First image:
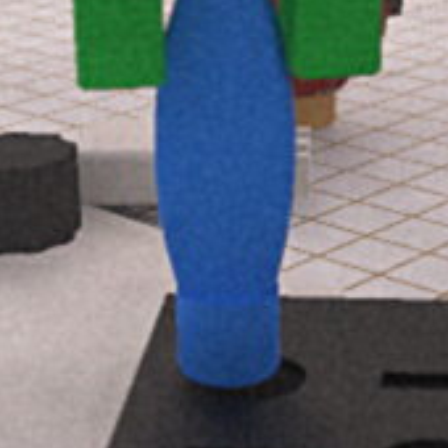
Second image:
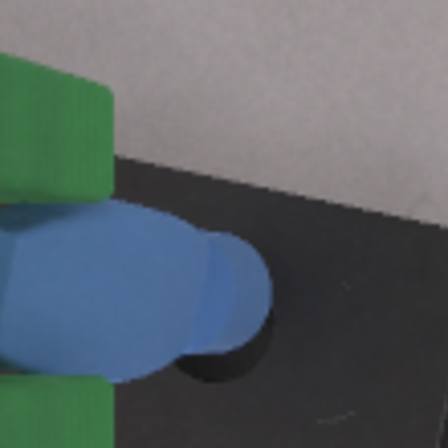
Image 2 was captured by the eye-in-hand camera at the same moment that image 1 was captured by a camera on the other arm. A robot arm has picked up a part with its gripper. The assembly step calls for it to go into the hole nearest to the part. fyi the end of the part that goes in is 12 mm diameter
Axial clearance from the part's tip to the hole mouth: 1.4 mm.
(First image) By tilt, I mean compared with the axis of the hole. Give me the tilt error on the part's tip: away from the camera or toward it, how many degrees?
Away from the camera, 2°

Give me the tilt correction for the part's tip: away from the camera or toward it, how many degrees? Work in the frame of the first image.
Toward the camera, 2°

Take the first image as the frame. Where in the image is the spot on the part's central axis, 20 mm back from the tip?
(226, 207)

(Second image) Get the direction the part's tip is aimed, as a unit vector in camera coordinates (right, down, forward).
[0.27, 0.00, 0.96]

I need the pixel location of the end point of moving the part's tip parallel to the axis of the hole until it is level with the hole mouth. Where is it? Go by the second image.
(221, 292)

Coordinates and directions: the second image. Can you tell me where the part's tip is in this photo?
(217, 292)

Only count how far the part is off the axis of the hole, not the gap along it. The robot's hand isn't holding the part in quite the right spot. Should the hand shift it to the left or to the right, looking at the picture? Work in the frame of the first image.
It should shift it to the right.

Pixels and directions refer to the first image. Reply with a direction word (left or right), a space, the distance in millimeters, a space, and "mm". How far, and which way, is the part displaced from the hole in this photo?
left 3.0 mm

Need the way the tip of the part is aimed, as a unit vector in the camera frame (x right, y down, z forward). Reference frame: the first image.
[0.03, 0.91, 0.41]

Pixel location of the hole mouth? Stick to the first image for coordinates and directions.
(254, 375)

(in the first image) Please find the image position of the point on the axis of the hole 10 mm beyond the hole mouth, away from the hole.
(252, 298)

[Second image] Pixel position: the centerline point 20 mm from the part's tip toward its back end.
(131, 290)

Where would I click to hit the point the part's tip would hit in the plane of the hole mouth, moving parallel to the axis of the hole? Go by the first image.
(229, 374)

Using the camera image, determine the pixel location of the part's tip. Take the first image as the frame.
(229, 364)

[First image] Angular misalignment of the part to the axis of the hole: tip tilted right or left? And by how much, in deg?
0°

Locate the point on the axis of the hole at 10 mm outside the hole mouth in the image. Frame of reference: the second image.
(179, 322)

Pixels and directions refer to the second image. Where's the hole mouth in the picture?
(215, 321)
